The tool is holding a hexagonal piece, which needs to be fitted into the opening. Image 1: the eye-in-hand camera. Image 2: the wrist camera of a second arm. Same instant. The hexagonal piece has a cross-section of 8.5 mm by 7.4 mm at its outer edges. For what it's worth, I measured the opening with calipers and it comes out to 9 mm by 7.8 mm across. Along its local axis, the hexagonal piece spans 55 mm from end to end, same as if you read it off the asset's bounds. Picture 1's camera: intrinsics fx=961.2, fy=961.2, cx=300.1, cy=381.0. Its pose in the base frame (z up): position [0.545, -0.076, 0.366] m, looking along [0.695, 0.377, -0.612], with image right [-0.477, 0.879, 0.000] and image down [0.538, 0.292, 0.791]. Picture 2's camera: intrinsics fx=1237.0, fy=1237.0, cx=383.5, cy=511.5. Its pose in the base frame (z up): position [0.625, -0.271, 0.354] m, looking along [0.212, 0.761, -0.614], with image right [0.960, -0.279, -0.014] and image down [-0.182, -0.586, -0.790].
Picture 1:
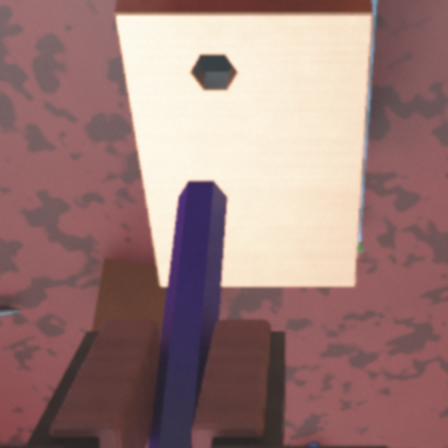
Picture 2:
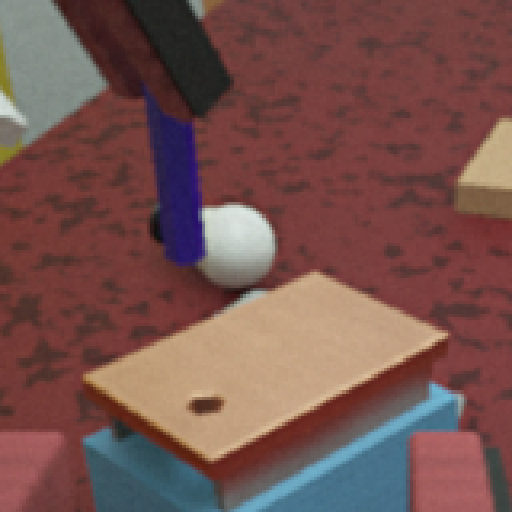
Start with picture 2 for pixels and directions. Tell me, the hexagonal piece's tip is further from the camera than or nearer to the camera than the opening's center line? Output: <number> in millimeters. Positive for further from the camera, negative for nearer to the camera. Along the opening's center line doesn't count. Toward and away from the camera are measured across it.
0

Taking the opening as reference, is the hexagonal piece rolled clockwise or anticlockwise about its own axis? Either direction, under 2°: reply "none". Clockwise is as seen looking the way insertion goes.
none

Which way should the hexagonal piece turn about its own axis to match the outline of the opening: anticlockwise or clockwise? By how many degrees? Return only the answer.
0°
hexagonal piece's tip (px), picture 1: (202, 196)
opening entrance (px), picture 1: (214, 72)
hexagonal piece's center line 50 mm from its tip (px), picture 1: (179, 442)
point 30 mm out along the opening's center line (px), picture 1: (204, 176)
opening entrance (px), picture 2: (205, 404)
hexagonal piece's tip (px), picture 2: (186, 256)
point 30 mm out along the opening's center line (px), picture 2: (190, 280)
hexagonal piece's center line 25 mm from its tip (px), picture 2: (171, 135)
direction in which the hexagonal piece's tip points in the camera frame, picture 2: [0.01, 0.79, 0.61]
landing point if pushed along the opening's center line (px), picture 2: (204, 404)
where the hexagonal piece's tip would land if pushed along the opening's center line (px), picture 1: (214, 71)
